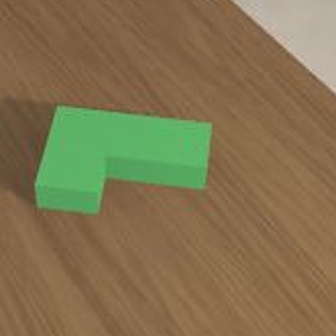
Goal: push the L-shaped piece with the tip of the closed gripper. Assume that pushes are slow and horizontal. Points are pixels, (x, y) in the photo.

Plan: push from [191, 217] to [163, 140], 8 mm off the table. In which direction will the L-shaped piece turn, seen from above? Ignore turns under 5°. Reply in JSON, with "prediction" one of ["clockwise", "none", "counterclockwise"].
{"prediction": "counterclockwise"}

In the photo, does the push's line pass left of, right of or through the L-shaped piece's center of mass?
Right of it

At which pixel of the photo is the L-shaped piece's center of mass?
[116, 154]

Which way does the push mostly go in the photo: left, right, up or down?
up
